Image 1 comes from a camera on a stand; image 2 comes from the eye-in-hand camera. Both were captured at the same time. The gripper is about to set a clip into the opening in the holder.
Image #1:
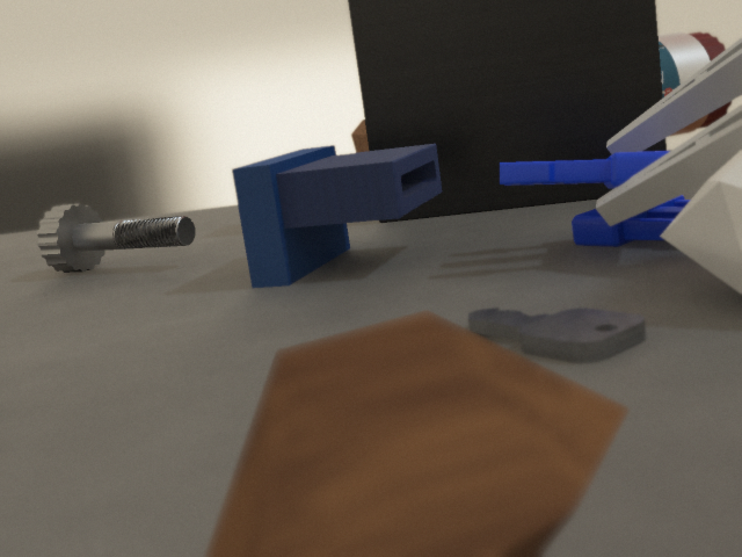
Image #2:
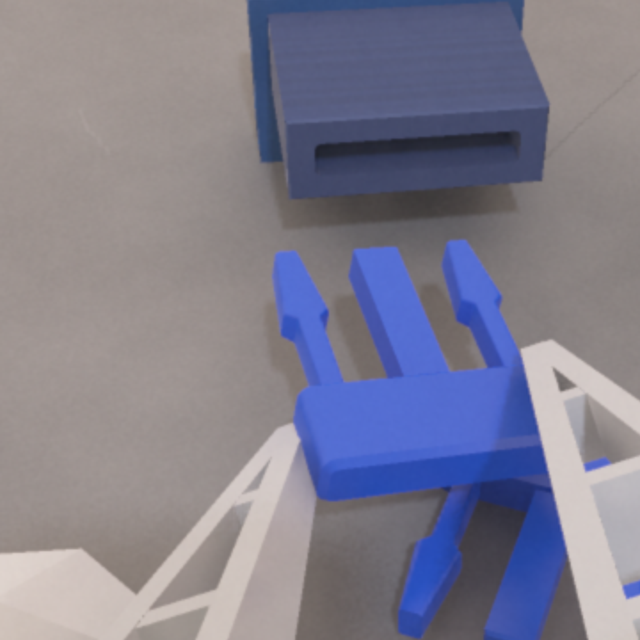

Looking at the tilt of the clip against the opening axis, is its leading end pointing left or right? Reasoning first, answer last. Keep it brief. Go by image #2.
Leading end at [371, 259]
30 mm back along its center line: [433, 410]
If it were straight, that would be at [401, 401]
The difference has a component of 27.8 px right
At about 7.57 px/mm, that's 27.8 / 7.57 = 3.7 mm
Its rear end leans asin(3.7 / 30) = 7° that way, so its leading end points left
Final answer: left
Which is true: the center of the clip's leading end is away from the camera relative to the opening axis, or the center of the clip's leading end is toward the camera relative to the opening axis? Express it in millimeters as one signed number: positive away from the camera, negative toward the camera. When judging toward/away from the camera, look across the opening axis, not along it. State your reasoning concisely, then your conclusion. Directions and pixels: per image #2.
Image #2: leading end at [371, 259], opening at [418, 153]
Image #1: leading end at [503, 174], opening at [419, 178]
Let g be the gap along the axis, d the offset away from image #2's camera, and s the offset to the right in image #2
s ≈ -11.0 mm
In image #2 it looks 12.8 mm out along the axis: 0.58 g + 0.81 d + 0.03 s = 12.8
In image #1 it looks 21.5 mm out along the axis: 0.96 g + 0.09 d + 0.28 s = 21.5
Solving: g = 25.8 mm, d = -2.3 mm
Final answer: -2.3
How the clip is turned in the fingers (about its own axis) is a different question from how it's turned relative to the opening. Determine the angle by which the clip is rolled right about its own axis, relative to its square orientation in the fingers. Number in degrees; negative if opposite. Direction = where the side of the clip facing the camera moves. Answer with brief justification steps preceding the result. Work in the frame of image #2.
Across its leading end, its midline runs from [273, 266] to [464, 253]
Square in the fingers, that would run from [279, 298] to [463, 220]
So it's rolled about 27° right
Final answer: 27
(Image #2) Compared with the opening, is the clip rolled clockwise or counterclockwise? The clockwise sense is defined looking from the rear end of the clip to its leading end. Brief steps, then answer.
Across its leading end, its midline runs from [273, 266] to [464, 253]
Matched to the opening, that would run from [273, 277] to [466, 242]
So it's rolled about 9° clockwise
Final answer: clockwise
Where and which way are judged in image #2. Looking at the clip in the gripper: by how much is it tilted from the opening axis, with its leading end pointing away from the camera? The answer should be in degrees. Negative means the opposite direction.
-7
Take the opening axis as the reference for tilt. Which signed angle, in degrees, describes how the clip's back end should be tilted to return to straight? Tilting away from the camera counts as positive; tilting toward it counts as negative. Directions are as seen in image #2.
-7°
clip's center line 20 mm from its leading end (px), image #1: [582, 172]
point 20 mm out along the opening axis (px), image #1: [489, 171]
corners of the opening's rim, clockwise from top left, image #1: [400, 175], [434, 159], [437, 180], [403, 198]
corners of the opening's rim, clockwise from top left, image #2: [314, 144], [521, 130], [519, 162], [315, 176]
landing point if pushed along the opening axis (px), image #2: [349, 158]
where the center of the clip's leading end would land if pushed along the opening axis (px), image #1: [408, 184]
